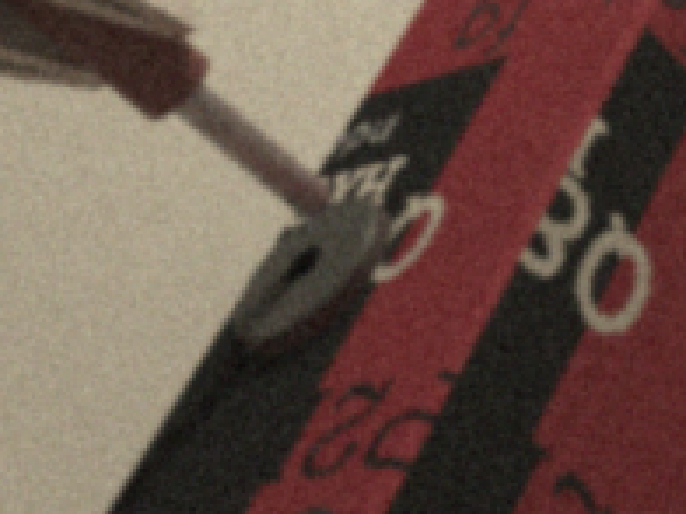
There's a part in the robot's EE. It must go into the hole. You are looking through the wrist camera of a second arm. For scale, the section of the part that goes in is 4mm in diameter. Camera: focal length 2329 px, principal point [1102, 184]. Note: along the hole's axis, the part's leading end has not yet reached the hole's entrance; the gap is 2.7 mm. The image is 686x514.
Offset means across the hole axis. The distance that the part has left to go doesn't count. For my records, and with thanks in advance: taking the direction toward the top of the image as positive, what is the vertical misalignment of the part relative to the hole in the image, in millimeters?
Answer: +5.4 mm

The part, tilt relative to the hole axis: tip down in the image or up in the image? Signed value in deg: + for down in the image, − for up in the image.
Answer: -1.2

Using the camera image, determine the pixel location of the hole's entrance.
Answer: [302, 265]

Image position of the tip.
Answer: [319, 205]

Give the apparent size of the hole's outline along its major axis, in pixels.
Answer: 49 px

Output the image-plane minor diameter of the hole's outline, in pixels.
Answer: 19 px

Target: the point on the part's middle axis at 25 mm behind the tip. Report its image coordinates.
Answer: [121, 41]

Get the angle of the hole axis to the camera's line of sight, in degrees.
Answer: 67.1°

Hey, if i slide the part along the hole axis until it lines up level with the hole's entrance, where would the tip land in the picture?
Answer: [338, 222]

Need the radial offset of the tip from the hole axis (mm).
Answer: 5.5 mm
